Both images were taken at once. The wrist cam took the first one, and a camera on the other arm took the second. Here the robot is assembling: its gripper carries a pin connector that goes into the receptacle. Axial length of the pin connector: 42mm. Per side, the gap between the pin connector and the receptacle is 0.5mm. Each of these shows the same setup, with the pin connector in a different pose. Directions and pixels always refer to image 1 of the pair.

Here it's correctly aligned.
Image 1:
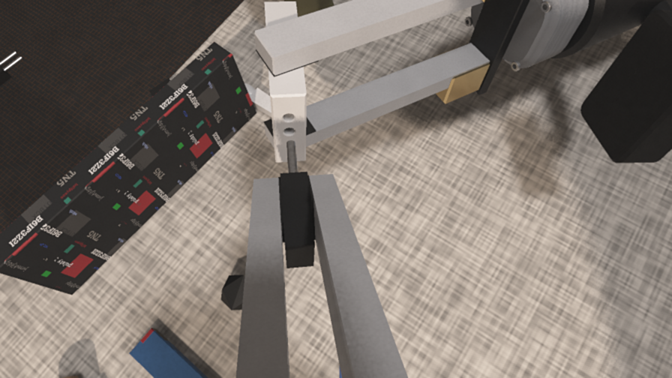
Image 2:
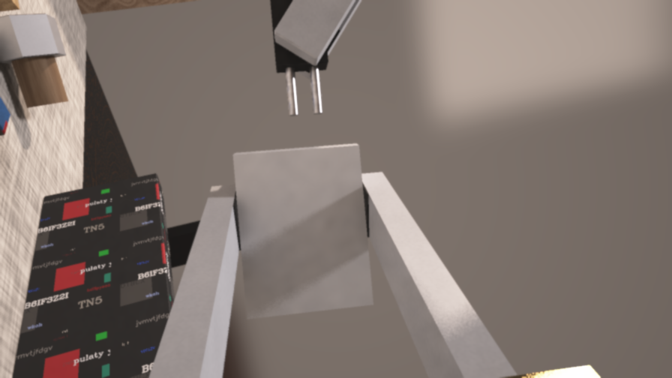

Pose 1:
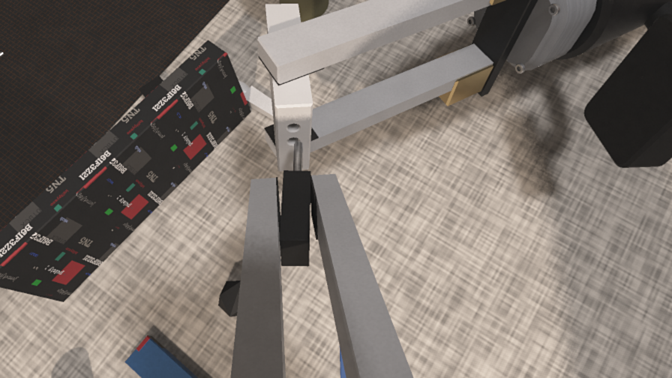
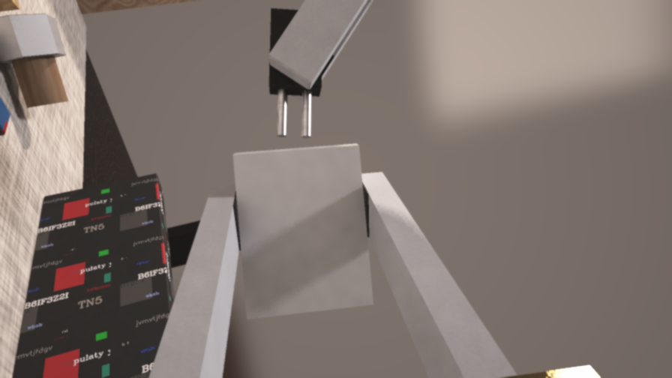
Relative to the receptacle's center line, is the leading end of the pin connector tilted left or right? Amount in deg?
7° right
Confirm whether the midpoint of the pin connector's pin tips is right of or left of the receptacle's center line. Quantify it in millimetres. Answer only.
1.2 mm right

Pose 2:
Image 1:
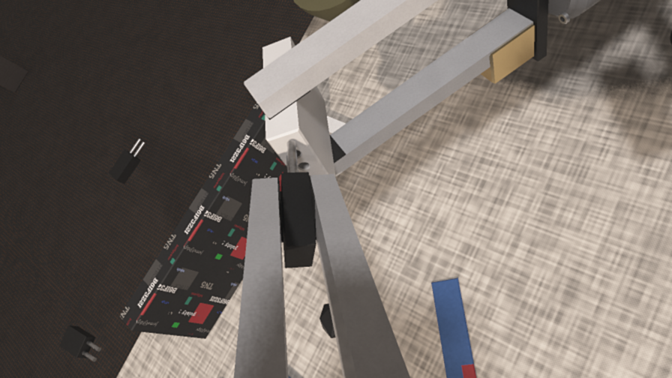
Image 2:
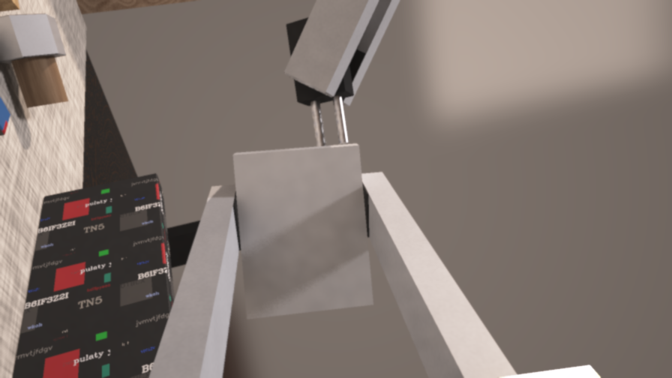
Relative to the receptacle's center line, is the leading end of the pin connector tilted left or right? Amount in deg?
0°
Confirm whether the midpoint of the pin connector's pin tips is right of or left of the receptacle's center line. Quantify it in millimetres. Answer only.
2.9 mm left

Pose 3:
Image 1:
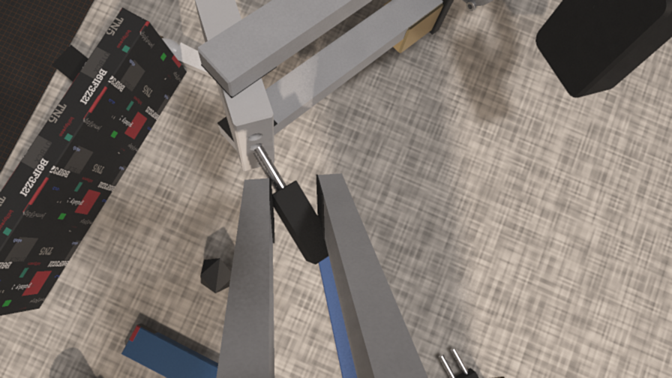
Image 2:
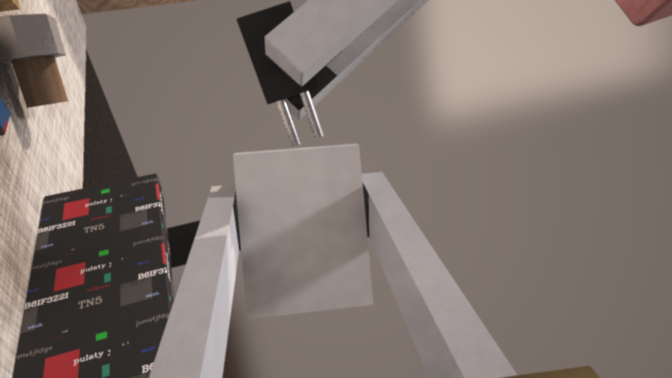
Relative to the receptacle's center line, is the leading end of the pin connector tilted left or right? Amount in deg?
13° left
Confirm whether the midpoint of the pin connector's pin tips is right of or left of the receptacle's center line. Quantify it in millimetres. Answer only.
0.3 mm left

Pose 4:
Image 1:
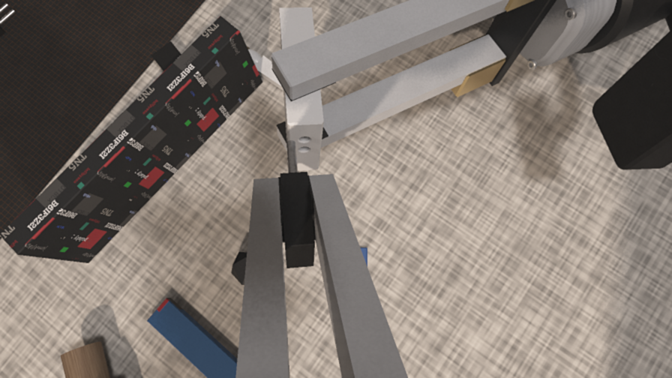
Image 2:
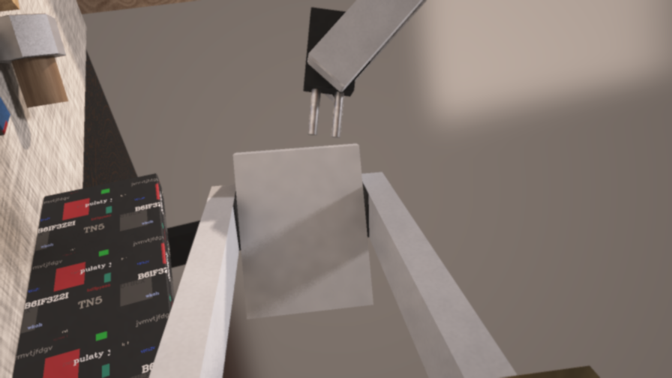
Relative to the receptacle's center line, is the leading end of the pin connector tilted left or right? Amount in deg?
1° left
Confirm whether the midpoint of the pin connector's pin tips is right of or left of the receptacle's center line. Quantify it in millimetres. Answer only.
5.0 mm left

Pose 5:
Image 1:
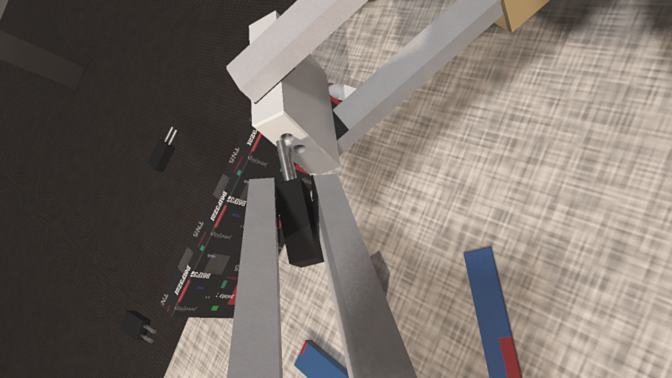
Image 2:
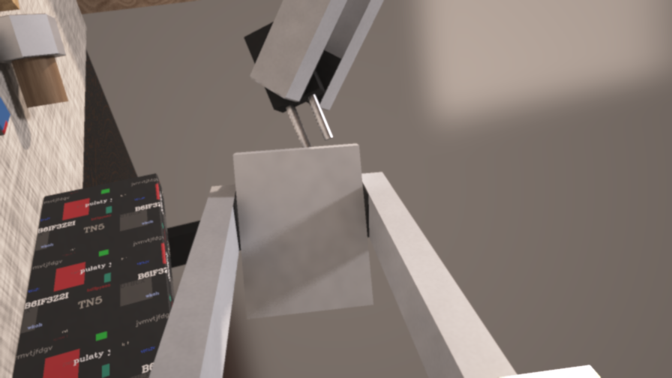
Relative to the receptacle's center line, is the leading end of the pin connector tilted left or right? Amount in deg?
7° left
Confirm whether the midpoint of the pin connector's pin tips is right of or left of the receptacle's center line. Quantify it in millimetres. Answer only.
3.5 mm left
